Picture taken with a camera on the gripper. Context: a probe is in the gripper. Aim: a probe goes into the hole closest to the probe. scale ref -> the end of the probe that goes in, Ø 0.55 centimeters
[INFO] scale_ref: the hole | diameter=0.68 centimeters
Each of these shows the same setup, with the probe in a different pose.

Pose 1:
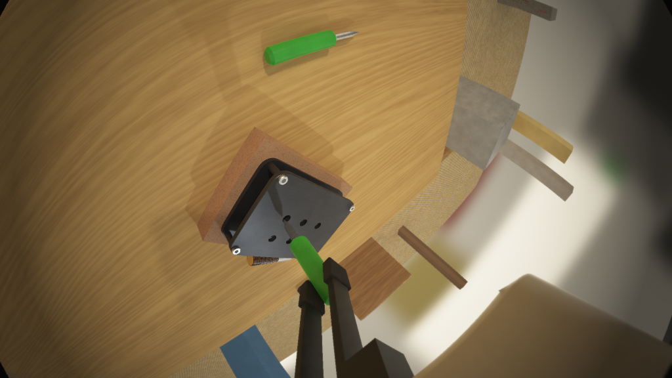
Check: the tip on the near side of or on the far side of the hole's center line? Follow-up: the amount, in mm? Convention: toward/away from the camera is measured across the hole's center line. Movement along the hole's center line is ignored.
near side, 3 mm
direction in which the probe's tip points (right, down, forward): [-0.52, -0.48, 0.71]
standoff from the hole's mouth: 2 mm

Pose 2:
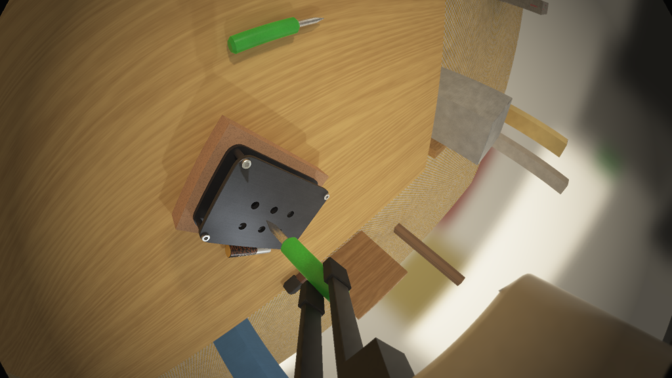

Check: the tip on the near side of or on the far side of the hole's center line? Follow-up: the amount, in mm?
near side, 1 mm
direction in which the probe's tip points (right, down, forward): [-0.69, -0.51, 0.52]
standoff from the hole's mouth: 18 mm

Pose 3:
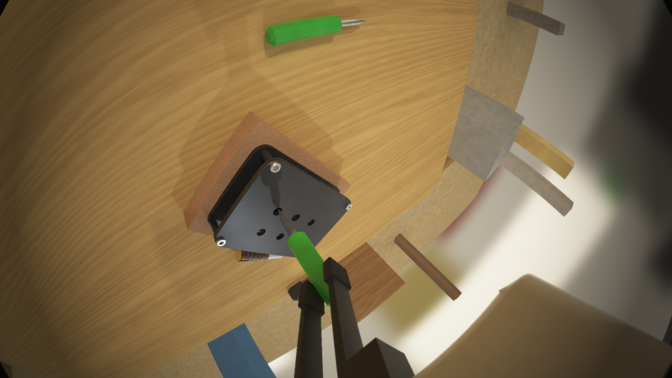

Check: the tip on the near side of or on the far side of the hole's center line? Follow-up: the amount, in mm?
near side, 1 mm
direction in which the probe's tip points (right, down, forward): [-0.55, -0.62, 0.55]
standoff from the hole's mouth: 0 mm

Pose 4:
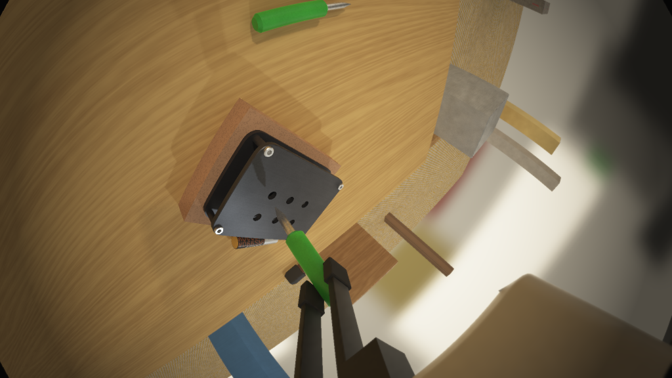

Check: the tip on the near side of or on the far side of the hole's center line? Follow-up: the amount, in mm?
near side, 1 mm
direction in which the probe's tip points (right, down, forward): [-0.57, -0.66, 0.48]
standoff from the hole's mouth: 10 mm

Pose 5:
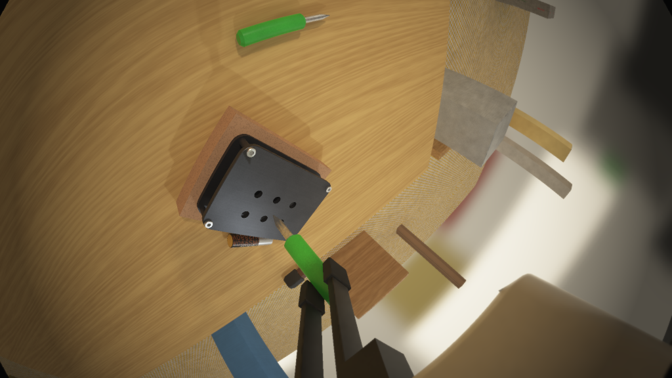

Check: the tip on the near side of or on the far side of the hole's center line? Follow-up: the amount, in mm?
0 mm
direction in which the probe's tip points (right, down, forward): [-0.62, -0.56, 0.55]
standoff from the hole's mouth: 24 mm

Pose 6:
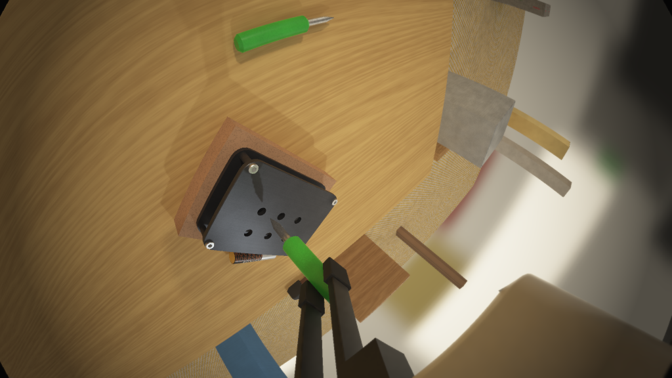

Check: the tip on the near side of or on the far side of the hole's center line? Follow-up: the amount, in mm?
far side, 2 mm
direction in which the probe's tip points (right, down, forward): [-0.65, -0.52, 0.55]
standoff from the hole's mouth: 8 mm

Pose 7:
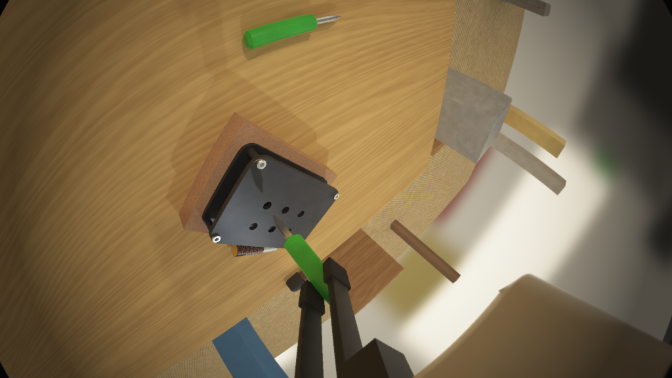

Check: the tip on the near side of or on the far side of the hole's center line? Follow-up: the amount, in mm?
near side, 2 mm
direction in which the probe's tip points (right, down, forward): [-0.62, -0.56, 0.55]
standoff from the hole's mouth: 11 mm

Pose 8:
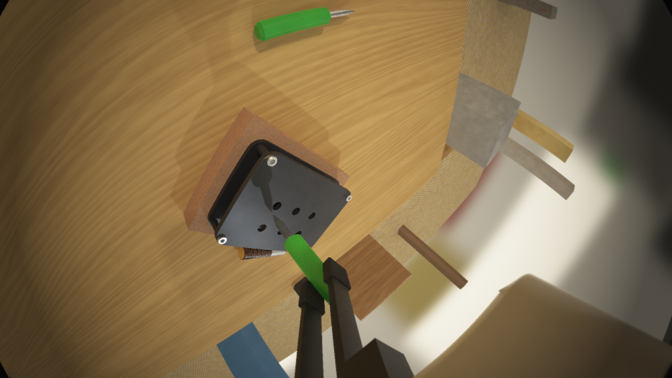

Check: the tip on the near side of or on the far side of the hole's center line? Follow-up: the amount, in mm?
far side, 3 mm
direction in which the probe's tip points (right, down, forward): [-0.62, -0.56, 0.55]
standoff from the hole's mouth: 2 mm
